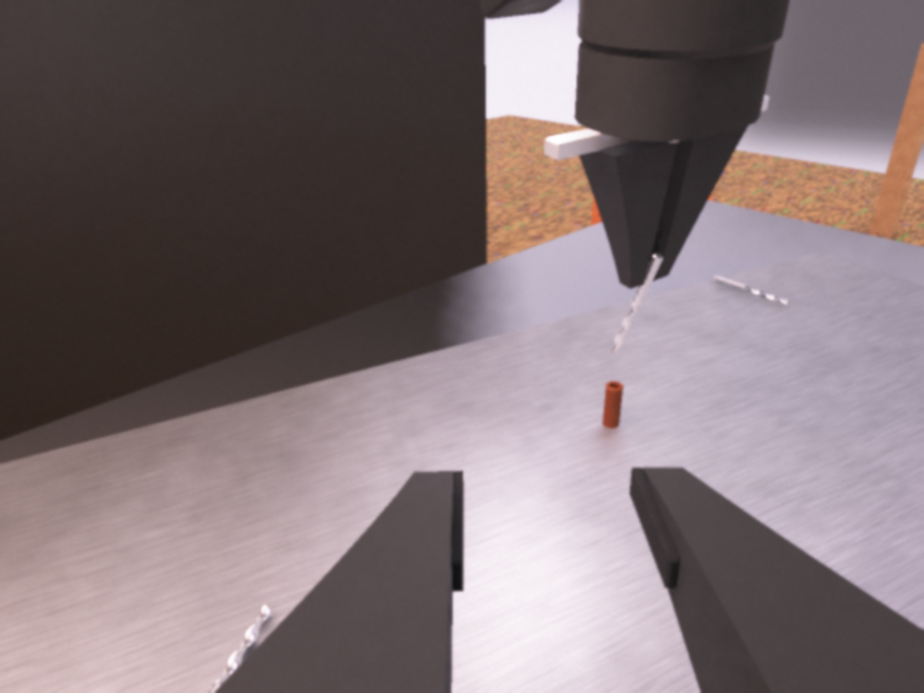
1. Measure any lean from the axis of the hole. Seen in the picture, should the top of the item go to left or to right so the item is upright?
left
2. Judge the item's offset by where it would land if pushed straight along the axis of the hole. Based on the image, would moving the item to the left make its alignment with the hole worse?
Yes
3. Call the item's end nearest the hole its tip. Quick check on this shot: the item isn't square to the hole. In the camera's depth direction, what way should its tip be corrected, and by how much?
Toward the camera, 10°
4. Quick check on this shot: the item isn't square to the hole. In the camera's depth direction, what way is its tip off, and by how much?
Away from the camera, 10°
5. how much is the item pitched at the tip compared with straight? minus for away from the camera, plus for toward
-10°
